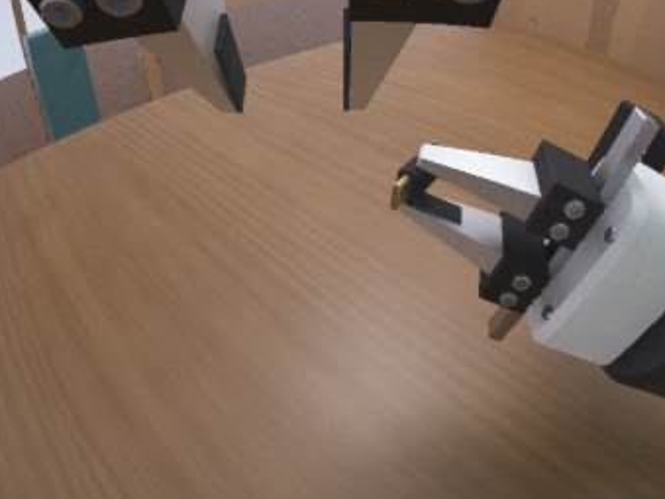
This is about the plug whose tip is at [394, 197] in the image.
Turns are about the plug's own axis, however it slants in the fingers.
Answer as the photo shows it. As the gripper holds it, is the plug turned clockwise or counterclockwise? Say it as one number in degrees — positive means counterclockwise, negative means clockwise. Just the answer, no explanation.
13
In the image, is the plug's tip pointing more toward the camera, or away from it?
Toward
